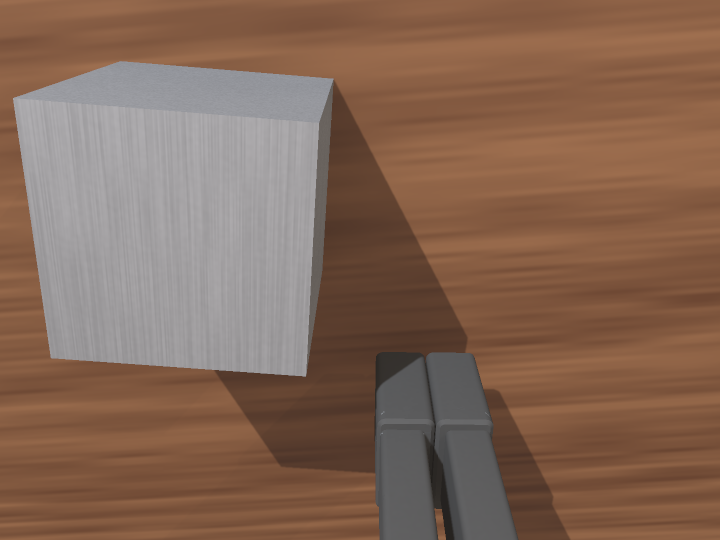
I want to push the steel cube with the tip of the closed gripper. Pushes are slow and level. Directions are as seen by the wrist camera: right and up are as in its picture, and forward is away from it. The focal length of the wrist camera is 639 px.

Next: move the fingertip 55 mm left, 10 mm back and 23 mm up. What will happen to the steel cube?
It slides, and turns clockwise by about 15° (seen from above).
